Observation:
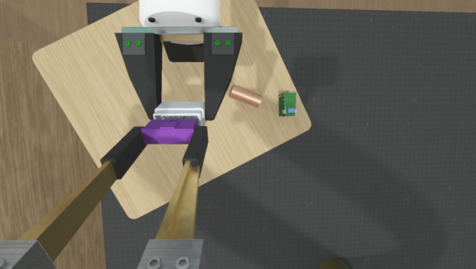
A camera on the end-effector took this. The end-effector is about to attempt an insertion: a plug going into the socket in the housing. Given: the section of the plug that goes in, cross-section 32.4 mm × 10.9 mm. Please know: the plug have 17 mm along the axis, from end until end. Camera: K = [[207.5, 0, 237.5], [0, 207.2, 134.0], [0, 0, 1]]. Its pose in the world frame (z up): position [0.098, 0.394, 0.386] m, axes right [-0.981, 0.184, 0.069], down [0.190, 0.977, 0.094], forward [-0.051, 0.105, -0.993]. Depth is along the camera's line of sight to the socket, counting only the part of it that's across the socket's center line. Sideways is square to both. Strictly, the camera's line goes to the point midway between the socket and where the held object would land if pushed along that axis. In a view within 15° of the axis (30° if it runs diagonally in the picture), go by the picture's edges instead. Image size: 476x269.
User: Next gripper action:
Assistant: It's lined up and straight, so push it straight in.
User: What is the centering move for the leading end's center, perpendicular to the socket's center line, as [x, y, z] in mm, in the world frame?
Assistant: [-0.1, 0.0, 0.0]
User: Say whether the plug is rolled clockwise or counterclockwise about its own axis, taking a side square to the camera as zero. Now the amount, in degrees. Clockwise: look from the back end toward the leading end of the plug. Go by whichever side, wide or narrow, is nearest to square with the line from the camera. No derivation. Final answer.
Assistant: 35° counterclockwise
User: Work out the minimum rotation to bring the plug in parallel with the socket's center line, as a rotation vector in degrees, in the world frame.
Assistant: [0, 0, 0]
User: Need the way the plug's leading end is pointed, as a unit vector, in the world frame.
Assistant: [-0.13, -0.36, -0.92]
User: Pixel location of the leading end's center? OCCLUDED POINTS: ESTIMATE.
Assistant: (175, 126)
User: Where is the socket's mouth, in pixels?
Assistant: (177, 122)
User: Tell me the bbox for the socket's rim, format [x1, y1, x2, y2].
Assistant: [154, 115, 200, 129]
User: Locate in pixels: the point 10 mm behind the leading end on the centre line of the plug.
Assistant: (171, 132)
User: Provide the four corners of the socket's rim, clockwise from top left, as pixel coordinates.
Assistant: (154, 115), (198, 115), (200, 128), (157, 129)
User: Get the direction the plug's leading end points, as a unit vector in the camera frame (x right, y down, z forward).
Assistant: [0.00, -0.46, 0.89]
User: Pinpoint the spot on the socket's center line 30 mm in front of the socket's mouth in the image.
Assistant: (165, 141)
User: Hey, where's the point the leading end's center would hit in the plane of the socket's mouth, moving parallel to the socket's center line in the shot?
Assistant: (177, 122)
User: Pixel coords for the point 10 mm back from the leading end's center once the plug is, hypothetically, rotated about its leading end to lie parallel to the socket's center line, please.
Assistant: (171, 132)
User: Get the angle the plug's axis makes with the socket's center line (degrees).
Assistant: 0
